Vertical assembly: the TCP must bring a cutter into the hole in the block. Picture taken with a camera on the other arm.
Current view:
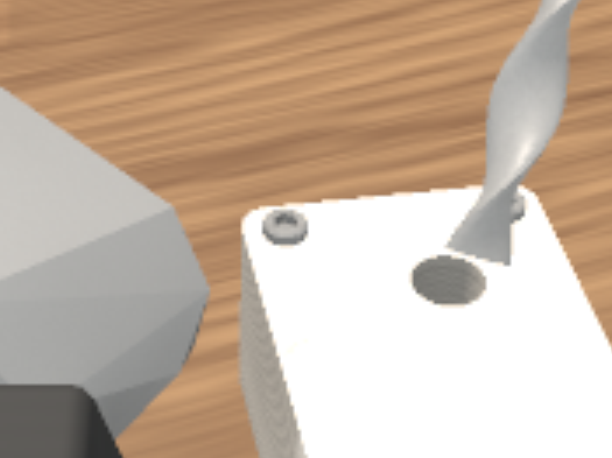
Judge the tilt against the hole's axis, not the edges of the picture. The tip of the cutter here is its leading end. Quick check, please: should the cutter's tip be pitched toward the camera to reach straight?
No
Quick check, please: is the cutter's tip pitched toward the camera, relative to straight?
Yes
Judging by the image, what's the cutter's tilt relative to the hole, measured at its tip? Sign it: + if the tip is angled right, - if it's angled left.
-9.7°
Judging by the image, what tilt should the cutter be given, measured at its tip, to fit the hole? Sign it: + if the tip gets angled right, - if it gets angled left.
9.7°
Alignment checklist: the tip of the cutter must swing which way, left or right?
right
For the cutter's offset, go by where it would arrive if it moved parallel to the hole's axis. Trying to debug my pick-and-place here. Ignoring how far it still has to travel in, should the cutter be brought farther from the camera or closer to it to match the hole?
Farther
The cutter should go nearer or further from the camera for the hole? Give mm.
Further, 5.4 mm.
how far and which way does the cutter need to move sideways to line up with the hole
3.3 mm left
